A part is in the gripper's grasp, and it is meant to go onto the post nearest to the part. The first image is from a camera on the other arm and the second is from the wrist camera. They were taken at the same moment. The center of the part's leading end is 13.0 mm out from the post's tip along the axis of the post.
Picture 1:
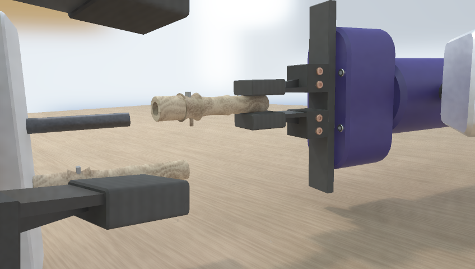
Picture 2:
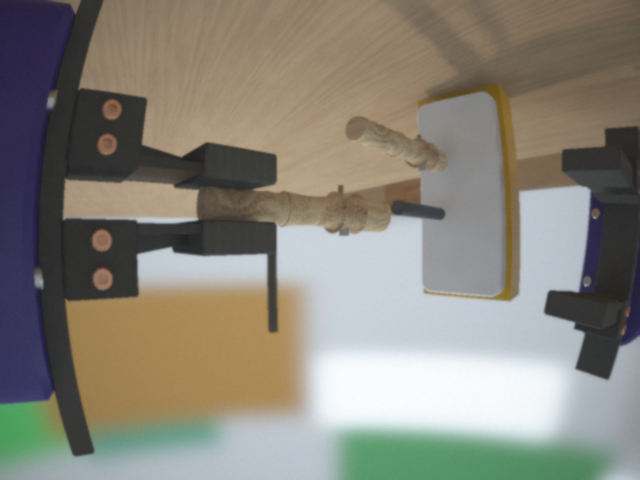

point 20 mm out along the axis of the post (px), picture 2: (369, 204)
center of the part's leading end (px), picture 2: (380, 216)
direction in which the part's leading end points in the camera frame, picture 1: [-0.81, 0.10, -0.58]
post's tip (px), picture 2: (397, 207)

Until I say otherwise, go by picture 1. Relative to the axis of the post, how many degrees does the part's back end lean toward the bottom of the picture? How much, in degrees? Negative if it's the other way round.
0.1
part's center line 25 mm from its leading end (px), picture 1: (199, 106)

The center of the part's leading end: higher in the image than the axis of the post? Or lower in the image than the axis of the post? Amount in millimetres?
4.3 mm higher

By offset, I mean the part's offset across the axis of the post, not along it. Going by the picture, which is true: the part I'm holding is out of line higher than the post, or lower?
higher

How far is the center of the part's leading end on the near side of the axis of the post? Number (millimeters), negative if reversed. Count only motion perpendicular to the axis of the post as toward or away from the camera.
0.4
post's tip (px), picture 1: (129, 119)
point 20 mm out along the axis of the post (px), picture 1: (169, 116)
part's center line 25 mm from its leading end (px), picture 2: (329, 212)

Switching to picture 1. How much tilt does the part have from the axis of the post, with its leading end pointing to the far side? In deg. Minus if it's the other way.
-9.8

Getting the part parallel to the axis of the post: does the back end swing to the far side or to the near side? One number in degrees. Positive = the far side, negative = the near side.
-9.8
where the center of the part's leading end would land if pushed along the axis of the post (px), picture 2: (397, 217)
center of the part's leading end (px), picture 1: (155, 109)
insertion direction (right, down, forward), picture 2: [0.72, 0.00, 0.70]
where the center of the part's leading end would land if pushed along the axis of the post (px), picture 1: (128, 110)

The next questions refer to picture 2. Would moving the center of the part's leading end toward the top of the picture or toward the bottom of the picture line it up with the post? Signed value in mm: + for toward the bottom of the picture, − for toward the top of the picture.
-4.2

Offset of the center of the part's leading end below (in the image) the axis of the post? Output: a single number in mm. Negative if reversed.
4.2

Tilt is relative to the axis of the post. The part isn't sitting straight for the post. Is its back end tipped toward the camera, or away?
Away

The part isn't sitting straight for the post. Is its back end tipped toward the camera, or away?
Away
